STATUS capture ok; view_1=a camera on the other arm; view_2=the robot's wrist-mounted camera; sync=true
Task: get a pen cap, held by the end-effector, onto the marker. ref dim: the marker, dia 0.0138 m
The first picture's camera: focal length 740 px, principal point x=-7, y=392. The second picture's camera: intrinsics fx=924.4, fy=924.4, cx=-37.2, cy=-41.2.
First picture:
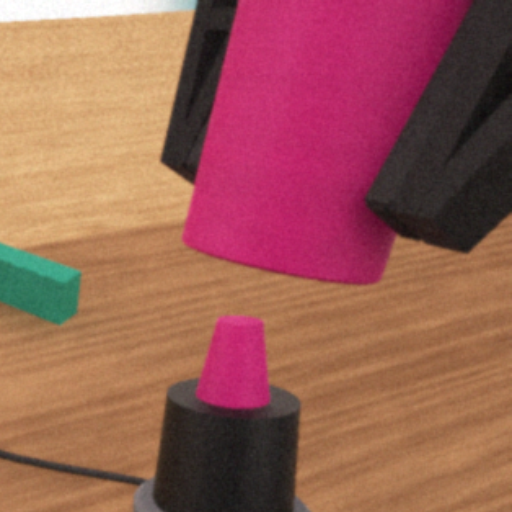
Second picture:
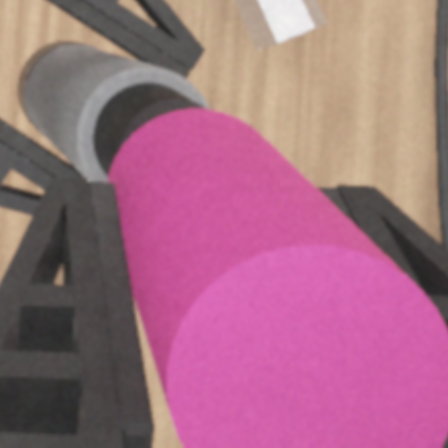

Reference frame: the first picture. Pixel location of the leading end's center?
x=276, y=260
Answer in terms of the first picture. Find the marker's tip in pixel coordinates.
x=240, y=320
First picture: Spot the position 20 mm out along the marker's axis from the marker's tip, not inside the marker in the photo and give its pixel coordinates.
x=264, y=90
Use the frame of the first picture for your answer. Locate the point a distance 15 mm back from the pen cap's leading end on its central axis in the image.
x=328, y=81
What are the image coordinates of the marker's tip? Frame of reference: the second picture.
x=197, y=168
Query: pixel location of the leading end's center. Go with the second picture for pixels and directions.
x=195, y=196
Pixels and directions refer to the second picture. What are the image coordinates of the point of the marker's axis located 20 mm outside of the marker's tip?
x=276, y=215
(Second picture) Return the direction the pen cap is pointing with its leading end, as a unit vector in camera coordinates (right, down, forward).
[0.04, -0.08, 1.00]
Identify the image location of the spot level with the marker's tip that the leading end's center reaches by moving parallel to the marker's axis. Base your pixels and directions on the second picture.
x=177, y=183
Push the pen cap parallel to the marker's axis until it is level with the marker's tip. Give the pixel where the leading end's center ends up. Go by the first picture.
x=269, y=322
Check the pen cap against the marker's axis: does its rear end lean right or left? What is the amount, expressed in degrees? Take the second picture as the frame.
left, 6.6 degrees
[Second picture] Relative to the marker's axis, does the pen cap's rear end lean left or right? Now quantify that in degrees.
left, 6.6 degrees
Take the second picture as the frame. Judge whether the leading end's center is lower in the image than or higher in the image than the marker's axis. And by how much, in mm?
lower, 1.6 mm
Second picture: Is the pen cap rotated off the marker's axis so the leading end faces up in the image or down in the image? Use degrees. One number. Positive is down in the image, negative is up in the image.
-6.5
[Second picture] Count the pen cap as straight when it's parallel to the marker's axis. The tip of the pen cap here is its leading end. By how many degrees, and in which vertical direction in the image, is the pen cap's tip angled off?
6.5° up
